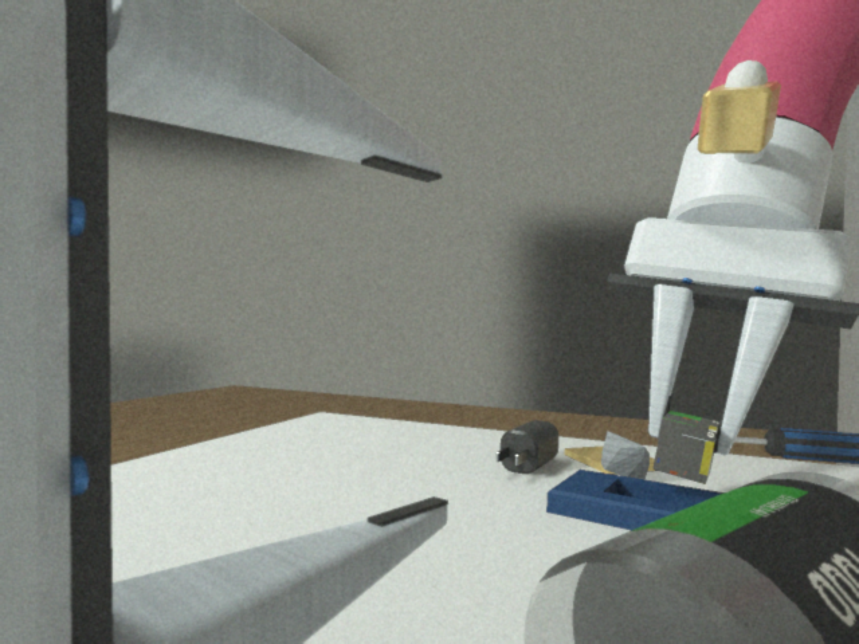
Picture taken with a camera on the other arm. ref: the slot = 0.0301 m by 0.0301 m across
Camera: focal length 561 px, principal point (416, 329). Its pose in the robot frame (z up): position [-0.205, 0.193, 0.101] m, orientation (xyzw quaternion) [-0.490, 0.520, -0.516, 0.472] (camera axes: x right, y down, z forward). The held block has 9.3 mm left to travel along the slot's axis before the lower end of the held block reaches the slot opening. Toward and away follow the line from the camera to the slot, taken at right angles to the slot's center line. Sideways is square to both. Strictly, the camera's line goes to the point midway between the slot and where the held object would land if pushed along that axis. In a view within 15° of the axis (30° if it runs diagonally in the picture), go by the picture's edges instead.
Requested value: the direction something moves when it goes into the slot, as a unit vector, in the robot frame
[0.00, 0.00, -1.00]
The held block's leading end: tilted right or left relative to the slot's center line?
Left
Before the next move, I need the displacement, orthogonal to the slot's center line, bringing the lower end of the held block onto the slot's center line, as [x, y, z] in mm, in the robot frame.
[-0.6, 22.1, 0.0]
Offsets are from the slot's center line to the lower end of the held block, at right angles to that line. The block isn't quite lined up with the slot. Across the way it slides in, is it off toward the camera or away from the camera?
away
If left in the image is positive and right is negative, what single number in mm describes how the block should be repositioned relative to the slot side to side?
+19 mm
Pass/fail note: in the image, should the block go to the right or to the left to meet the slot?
To the left
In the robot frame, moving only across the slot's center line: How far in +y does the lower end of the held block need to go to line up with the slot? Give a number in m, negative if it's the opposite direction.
+0.022
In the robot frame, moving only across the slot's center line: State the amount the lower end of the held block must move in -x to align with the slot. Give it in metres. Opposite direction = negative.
+0.001
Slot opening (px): (640, 489)
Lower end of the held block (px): (681, 471)
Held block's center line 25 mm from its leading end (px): (691, 424)
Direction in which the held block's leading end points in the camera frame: [-0.14, 0.98, 0.11]
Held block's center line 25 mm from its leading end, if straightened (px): (683, 423)
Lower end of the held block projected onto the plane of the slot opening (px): (681, 489)
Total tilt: 9°
